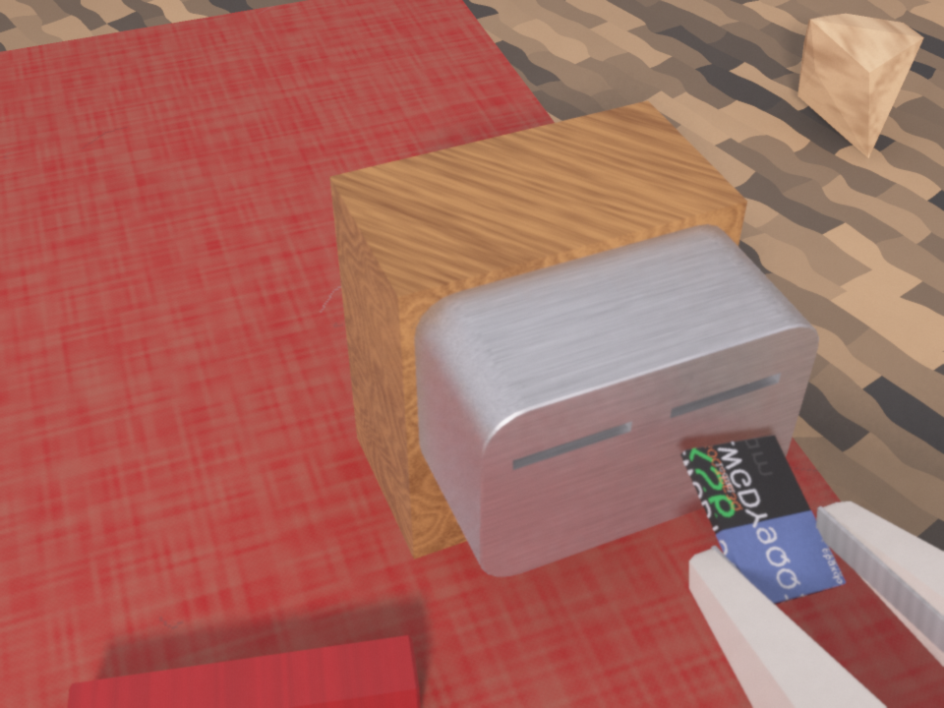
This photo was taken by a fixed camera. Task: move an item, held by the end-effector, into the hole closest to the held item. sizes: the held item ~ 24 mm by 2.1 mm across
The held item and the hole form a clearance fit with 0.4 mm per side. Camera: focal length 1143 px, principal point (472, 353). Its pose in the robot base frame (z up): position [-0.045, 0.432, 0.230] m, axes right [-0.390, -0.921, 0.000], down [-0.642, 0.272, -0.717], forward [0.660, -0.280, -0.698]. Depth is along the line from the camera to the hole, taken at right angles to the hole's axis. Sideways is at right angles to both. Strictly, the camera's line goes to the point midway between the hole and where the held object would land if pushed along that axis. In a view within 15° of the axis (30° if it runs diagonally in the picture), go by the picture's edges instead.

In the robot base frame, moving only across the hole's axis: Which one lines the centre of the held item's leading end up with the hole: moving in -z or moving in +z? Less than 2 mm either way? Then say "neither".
+z
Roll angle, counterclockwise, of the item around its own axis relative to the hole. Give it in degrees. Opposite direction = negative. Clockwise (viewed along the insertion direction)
-19
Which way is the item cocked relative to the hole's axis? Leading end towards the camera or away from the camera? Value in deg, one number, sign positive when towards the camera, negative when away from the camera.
16
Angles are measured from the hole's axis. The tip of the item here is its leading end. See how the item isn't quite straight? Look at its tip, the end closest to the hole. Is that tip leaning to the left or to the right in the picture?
Right
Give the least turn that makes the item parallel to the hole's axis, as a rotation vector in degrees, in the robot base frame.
[0, 20, 2]
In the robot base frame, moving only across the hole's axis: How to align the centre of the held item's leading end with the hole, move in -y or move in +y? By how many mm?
-y, 1 mm
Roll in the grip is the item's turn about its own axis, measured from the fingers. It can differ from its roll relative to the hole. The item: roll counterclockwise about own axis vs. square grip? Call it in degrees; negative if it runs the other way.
-19
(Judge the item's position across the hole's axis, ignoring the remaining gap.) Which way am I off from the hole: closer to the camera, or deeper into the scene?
Deeper into the scene.
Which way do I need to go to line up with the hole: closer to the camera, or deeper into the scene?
Closer to the camera.
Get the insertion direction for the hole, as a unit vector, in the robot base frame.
[1.00, 0.00, 0.00]
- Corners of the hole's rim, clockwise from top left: (671, 408), (781, 372), (778, 382), (669, 418)
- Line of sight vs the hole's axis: 58°
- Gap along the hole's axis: 5 mm
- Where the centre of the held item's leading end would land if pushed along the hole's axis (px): (714, 425)
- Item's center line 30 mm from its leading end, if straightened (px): (818, 559)
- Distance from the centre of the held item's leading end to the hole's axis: 8 mm
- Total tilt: 20°
